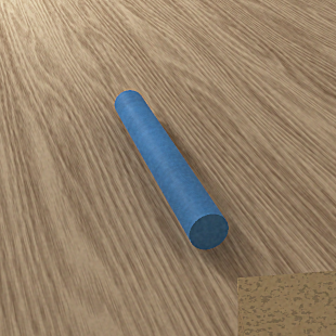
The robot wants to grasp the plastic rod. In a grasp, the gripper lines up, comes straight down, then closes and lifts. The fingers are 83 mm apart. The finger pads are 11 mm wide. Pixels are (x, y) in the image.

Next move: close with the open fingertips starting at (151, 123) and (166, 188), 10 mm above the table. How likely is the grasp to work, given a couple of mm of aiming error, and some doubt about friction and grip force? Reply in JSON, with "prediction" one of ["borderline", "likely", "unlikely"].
{"prediction": "unlikely"}
